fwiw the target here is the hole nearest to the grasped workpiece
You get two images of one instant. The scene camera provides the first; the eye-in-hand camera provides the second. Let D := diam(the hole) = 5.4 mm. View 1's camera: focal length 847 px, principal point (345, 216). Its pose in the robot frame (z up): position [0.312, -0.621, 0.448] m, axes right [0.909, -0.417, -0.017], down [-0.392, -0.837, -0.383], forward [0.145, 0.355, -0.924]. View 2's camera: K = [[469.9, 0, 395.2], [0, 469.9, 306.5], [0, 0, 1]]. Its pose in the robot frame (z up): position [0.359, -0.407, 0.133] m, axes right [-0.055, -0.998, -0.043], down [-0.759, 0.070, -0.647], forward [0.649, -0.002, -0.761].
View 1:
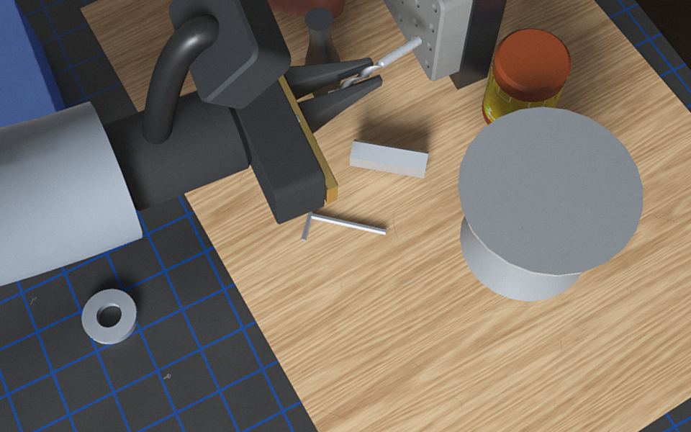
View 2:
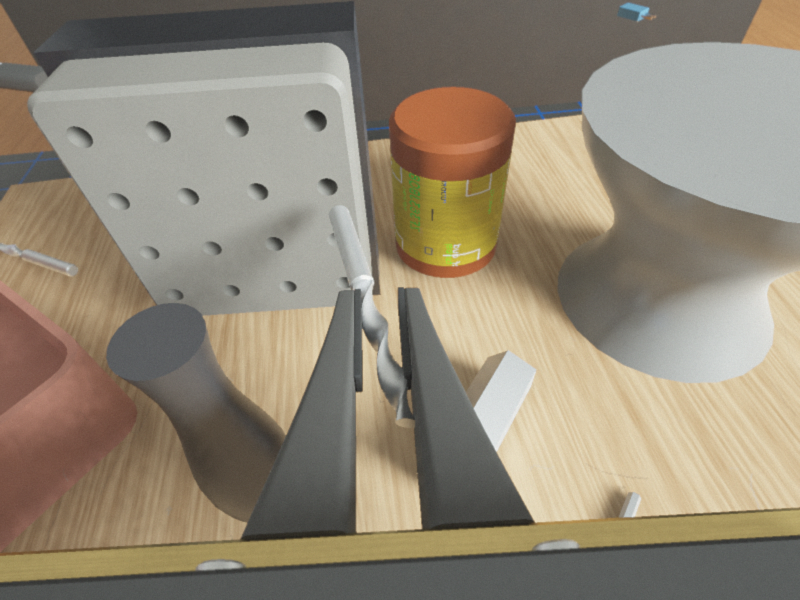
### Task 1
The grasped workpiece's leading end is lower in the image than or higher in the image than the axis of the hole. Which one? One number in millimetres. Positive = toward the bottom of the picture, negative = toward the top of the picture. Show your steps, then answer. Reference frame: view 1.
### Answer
Leading end at (419, 39), hole at (431, 27)
Gap along the axis ≈ 8.6 mm
Pushed straight in, it lands at (433, 33)
Its miss has a component of 6.3 px toward the bottom of the picture
Scale that way ≈ 1.87 px/mm
Offset = 6.3 / 1.87 = 3.4 mm
So: 3.4
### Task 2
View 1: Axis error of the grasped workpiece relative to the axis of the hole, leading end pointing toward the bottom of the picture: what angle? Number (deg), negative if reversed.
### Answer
-9
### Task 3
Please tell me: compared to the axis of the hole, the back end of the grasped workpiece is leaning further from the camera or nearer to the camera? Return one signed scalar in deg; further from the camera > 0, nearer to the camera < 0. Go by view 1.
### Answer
-9
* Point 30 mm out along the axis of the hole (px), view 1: (381, 47)
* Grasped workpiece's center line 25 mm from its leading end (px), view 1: (383, 62)
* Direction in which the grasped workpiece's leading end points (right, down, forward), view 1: [0.80, -0.54, 0.26]
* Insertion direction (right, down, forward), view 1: [0.91, -0.39, 0.15]
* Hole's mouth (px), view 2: (327, 187)
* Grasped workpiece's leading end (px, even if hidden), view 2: (338, 213)
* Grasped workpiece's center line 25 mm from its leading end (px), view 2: (360, 279)
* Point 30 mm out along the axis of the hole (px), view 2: (321, 270)
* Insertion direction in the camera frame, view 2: [-0.05, -0.76, 0.65]
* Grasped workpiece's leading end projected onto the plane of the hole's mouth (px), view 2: (339, 192)
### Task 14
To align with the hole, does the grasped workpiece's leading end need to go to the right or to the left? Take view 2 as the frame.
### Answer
Left
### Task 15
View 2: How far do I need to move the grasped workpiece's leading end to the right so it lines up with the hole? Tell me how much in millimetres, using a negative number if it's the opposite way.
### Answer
-3.1
